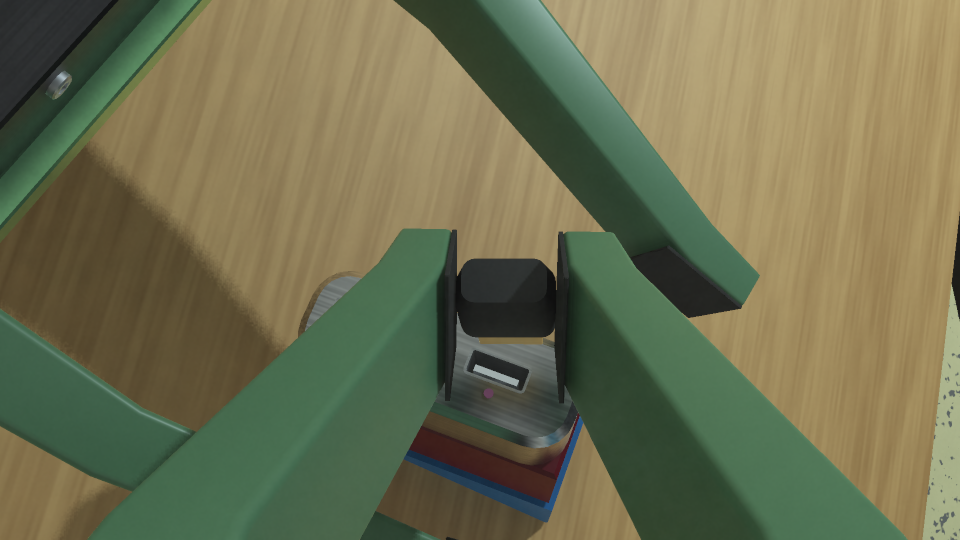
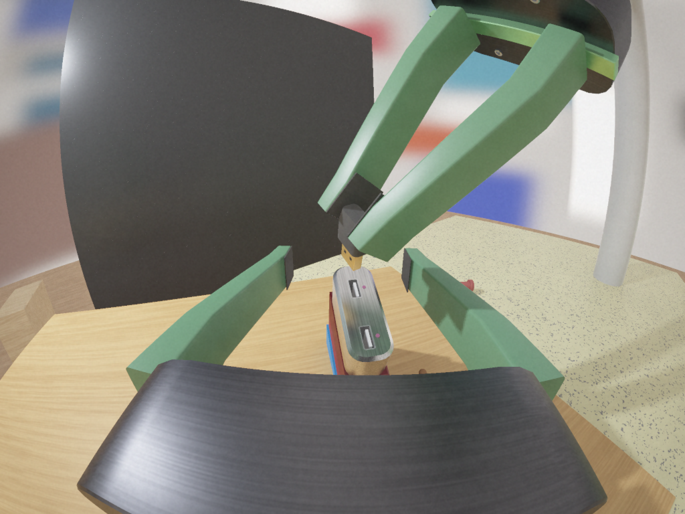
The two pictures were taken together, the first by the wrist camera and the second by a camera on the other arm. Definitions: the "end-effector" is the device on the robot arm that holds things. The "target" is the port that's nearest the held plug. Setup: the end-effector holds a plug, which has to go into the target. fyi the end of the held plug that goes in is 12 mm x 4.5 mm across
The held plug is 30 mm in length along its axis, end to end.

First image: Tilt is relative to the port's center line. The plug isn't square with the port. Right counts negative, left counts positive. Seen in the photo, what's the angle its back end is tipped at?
3°
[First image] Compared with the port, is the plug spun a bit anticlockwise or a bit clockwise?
anticlockwise
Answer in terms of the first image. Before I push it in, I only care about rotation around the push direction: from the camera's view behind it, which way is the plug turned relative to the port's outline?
Counterclockwise
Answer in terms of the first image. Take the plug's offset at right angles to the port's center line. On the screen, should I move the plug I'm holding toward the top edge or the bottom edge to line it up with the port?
bottom
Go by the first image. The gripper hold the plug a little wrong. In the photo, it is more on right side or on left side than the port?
Right side
